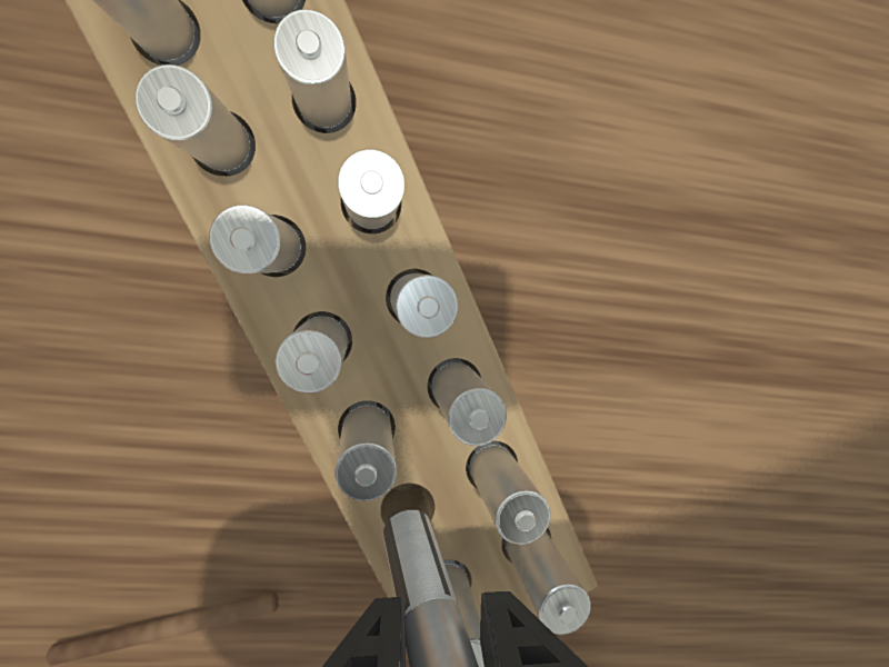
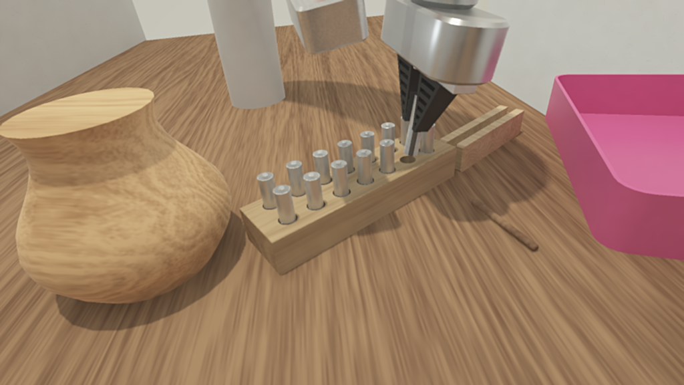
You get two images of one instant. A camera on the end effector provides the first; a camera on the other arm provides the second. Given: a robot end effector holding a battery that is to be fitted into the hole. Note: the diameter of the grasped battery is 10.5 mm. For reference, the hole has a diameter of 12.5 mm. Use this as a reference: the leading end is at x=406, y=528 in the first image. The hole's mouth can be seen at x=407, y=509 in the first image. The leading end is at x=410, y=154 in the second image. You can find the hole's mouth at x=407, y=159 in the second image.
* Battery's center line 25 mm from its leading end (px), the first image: x=436, y=638
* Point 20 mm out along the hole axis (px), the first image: x=416, y=564
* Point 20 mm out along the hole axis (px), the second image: x=408, y=135
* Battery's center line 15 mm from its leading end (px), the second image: x=414, y=135
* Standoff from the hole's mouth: 5 mm
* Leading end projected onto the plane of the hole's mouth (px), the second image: x=410, y=159
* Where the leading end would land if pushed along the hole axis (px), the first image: x=405, y=516

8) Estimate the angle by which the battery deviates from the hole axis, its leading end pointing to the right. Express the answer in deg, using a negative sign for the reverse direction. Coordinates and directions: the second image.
-10

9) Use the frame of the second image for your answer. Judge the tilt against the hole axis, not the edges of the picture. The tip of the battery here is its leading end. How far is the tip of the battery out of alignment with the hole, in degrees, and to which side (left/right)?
10 degrees, left

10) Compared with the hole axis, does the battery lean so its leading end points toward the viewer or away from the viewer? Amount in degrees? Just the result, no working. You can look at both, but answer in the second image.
Toward, 12°

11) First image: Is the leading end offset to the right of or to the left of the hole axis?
Left

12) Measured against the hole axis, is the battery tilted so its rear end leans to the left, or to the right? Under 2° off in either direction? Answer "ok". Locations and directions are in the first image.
Right

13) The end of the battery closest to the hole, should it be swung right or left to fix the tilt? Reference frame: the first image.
It should be swung right.

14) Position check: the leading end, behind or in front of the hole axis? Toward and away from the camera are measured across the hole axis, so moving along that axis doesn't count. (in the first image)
Behind

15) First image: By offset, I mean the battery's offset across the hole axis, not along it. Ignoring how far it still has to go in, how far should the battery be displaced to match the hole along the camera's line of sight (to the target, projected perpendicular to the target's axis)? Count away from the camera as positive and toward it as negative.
-2 mm
